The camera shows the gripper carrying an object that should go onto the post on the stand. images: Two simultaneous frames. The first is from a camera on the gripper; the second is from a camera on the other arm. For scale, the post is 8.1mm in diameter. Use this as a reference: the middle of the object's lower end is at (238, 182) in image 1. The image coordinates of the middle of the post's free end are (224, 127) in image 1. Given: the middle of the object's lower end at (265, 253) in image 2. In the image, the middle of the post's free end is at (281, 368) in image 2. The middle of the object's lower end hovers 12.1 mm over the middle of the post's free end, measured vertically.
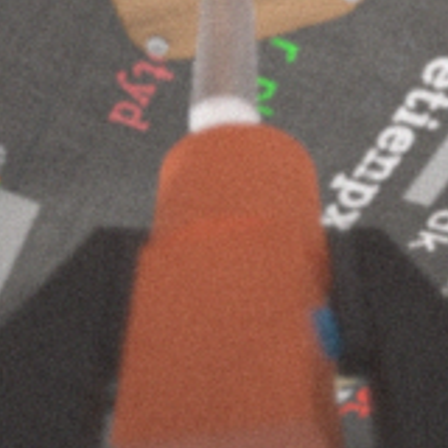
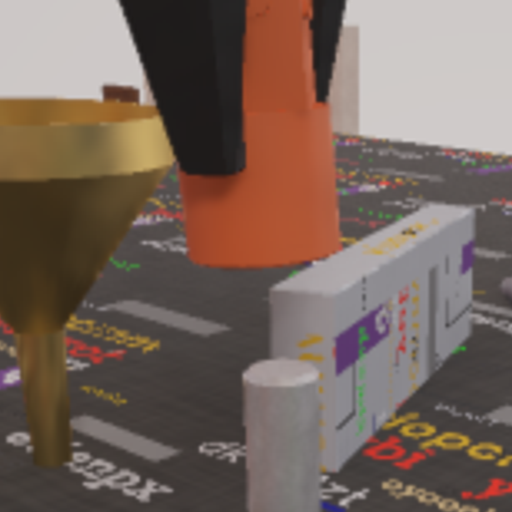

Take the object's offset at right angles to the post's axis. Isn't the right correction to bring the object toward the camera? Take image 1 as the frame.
No
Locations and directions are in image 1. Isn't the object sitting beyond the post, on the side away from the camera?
No
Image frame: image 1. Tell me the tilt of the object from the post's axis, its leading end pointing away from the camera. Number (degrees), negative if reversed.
4
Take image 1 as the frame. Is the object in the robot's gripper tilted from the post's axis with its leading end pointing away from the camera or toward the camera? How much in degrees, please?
Away, 4 degrees
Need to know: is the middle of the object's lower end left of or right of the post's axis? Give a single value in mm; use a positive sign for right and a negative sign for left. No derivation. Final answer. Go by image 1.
1.6
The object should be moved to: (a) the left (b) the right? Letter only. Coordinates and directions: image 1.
a
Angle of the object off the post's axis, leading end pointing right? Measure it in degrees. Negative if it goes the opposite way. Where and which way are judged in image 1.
0
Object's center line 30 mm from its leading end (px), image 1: (237, 419)
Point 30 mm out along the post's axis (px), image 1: (219, 329)
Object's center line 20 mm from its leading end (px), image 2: (246, 55)
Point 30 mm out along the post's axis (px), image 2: (273, 79)
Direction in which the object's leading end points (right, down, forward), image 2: [0.03, 0.94, 0.33]
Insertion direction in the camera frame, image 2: [-0.04, 0.94, 0.34]
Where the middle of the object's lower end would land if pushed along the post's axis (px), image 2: (269, 362)
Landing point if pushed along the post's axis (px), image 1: (238, 114)
